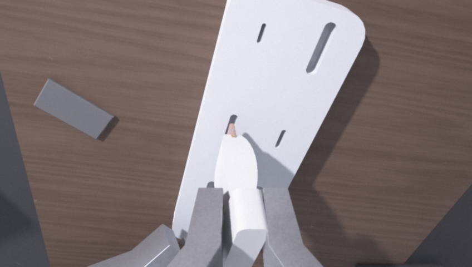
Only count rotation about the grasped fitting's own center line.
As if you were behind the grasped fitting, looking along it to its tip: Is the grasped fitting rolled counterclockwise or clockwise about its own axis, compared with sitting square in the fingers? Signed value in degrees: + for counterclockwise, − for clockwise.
-12
